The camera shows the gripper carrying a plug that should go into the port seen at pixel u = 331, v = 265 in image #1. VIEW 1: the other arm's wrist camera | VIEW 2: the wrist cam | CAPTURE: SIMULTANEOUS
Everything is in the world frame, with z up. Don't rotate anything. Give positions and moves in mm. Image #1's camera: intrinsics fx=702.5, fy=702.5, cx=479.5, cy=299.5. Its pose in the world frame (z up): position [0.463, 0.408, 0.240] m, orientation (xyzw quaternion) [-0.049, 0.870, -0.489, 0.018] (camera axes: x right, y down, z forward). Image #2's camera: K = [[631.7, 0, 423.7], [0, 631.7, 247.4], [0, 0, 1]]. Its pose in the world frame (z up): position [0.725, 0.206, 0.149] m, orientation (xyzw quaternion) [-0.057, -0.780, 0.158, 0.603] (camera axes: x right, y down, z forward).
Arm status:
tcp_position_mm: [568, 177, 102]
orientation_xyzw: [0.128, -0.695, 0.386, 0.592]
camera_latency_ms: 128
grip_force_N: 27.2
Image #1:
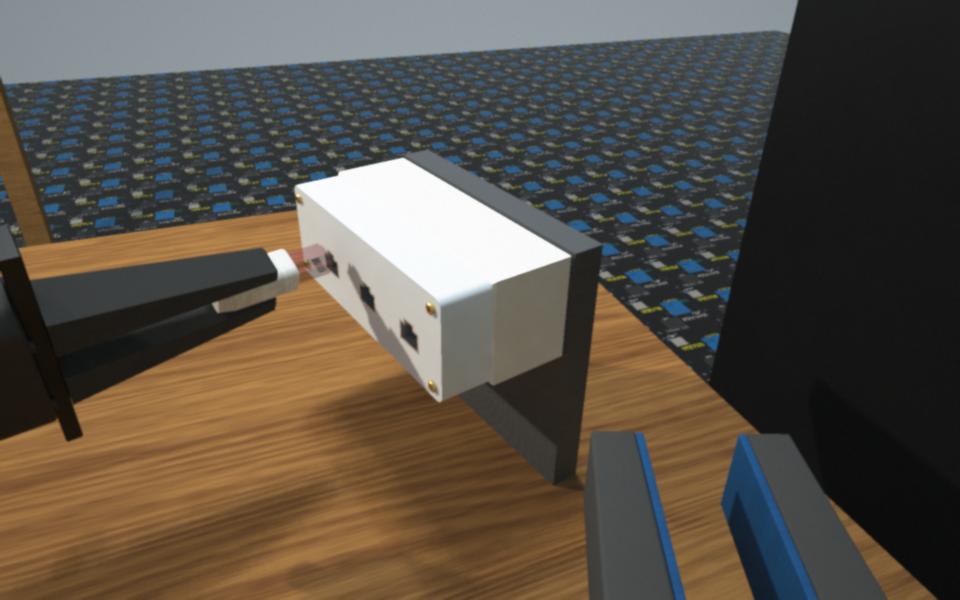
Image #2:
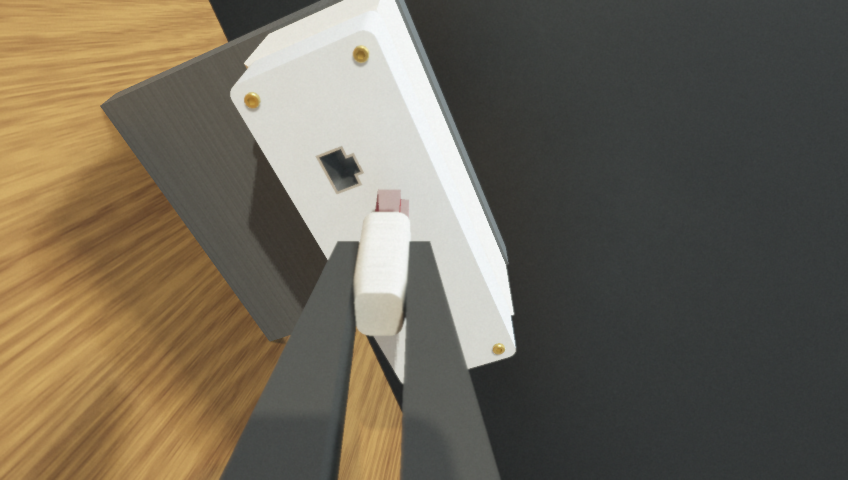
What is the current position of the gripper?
[568, 177, 102]
